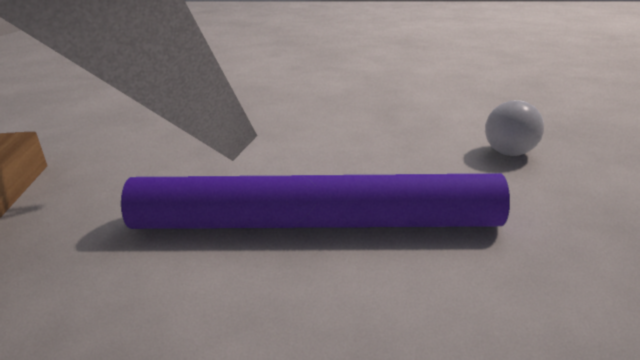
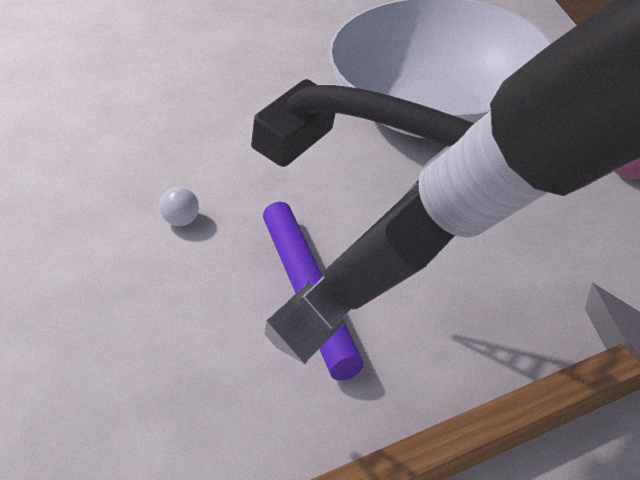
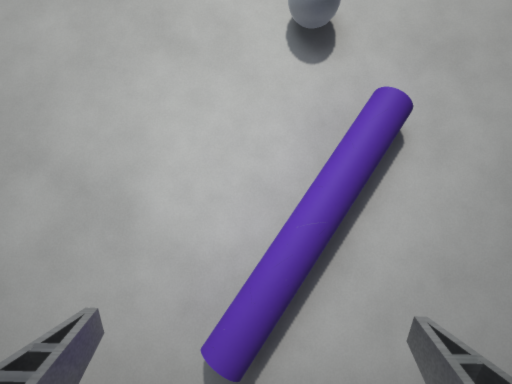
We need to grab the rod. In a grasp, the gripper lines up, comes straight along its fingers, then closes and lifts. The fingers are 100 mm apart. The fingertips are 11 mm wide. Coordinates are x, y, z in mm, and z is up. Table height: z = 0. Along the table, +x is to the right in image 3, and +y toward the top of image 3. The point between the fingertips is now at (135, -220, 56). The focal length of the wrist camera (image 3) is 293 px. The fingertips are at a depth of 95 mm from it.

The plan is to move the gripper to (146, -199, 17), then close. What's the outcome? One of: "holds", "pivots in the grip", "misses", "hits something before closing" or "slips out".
slips out

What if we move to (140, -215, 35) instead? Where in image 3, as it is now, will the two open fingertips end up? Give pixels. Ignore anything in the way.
(143, 294) and (393, 300)

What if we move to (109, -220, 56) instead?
(19, 320) and (327, 328)

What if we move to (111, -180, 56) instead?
(45, 200) and (329, 207)

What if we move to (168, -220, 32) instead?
(212, 307) and (459, 313)

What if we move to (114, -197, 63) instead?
(33, 247) and (346, 255)

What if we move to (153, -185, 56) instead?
(163, 213) and (451, 220)
